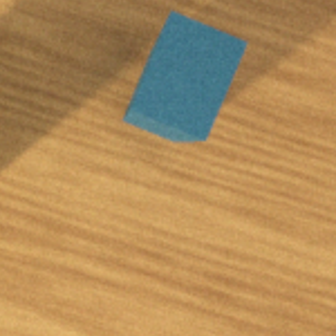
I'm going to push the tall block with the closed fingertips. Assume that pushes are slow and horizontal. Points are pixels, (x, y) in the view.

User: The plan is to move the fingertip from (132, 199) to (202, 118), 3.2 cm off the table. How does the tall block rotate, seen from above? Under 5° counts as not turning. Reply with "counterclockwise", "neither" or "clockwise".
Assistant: counterclockwise
